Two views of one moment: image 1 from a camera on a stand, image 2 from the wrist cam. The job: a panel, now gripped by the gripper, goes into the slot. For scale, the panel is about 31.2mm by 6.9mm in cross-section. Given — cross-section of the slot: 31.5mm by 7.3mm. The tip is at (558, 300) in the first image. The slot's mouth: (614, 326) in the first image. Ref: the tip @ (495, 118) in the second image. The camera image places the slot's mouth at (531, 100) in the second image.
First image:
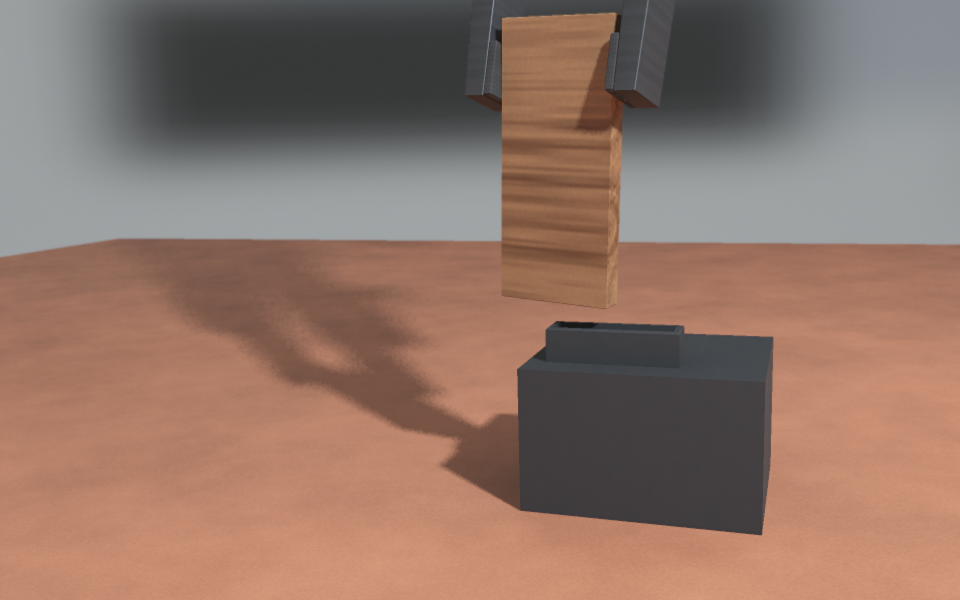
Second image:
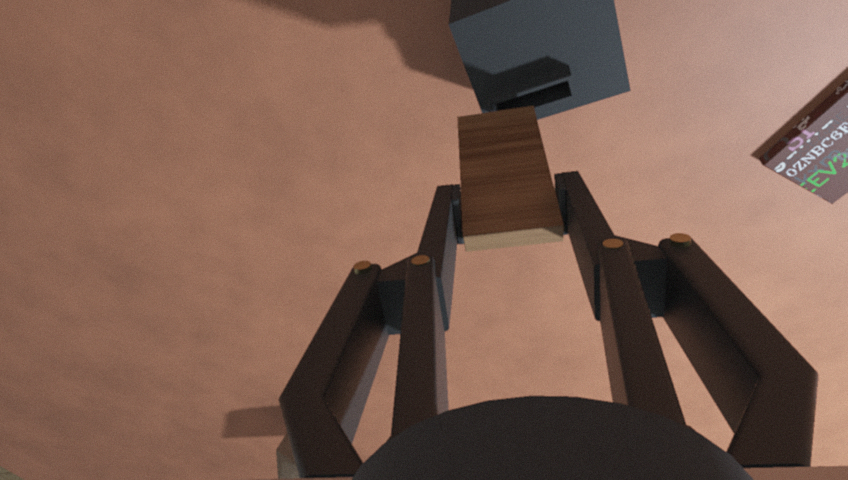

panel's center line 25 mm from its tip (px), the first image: (559, 207)
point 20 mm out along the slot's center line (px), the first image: (614, 251)
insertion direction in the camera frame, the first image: [0.03, 0.99, 0.17]
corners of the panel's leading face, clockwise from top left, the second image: (457, 116), (533, 105), (534, 120), (459, 130)
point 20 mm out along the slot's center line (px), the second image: (535, 124)
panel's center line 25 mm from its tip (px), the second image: (500, 152)
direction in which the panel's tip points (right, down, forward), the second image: [0.02, -0.68, 0.73]
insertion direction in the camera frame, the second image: [0.08, -0.66, 0.75]
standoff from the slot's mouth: 6.6 mm
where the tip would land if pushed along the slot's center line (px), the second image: (495, 110)
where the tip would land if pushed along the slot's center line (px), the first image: (558, 324)
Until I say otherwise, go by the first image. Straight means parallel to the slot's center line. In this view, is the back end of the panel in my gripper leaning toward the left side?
No
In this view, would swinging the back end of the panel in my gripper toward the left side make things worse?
No
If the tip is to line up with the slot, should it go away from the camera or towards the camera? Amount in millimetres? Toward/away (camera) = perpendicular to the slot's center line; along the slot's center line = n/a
4.1 mm towards
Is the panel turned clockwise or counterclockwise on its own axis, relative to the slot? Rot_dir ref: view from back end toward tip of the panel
clockwise
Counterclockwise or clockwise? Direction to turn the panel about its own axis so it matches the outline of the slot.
counterclockwise
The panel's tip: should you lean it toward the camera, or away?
toward
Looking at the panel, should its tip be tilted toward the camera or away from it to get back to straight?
toward
